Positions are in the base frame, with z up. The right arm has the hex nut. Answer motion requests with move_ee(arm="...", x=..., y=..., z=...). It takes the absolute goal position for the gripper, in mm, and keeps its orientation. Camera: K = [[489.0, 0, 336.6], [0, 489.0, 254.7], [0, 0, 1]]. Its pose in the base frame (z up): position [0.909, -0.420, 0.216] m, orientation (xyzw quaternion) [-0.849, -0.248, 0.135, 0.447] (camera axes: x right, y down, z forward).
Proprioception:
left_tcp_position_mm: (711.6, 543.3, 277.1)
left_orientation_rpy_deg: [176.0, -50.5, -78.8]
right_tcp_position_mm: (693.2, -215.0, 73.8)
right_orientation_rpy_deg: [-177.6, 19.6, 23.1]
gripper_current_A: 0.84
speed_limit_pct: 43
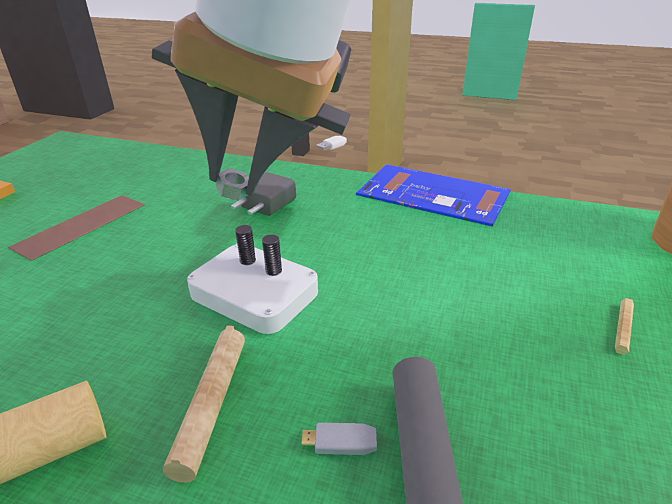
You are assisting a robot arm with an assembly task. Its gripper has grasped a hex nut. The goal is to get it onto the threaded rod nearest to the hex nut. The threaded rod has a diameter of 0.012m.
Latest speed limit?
43%
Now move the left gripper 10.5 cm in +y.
move_ee(arm="left", x=711.6, y=648.3, z=277.1)
